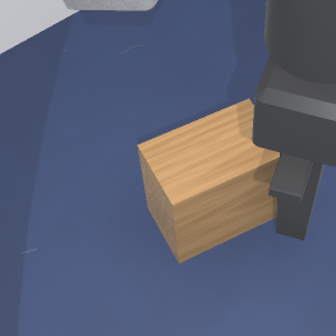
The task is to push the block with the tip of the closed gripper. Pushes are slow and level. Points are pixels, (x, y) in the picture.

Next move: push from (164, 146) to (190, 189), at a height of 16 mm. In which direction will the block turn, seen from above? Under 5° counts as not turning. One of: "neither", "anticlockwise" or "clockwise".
anticlockwise
